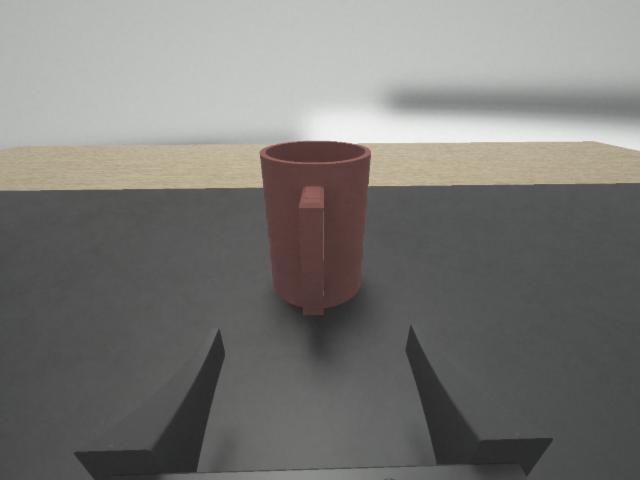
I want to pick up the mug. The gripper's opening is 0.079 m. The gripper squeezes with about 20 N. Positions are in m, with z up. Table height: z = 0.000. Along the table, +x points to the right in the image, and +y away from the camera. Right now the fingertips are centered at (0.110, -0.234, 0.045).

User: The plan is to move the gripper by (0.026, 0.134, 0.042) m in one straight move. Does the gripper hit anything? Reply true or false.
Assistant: true
